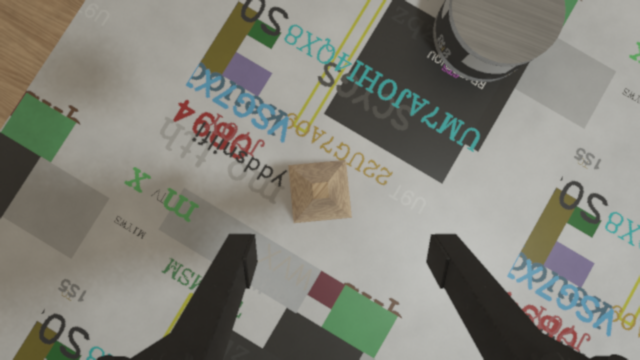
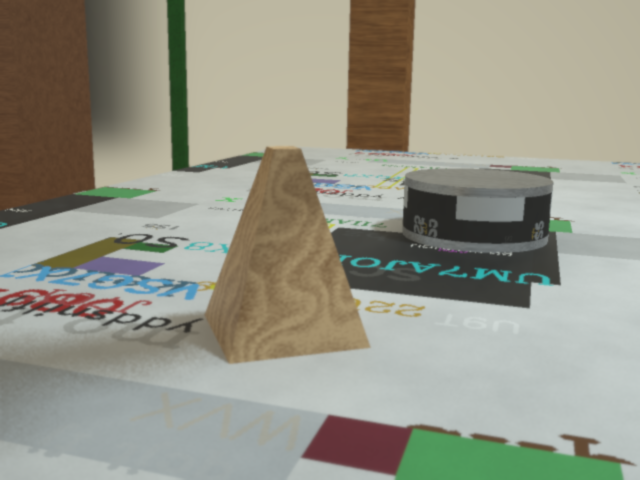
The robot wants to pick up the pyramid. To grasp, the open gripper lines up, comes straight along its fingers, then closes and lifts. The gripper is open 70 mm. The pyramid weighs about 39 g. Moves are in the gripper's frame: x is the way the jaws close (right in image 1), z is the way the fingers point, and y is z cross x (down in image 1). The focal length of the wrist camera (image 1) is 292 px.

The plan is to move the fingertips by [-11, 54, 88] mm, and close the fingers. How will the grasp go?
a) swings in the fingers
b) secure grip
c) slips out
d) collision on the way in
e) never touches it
e

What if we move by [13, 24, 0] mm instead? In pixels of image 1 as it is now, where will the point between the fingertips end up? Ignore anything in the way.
[369, 293]

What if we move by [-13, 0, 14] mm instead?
[310, 229]
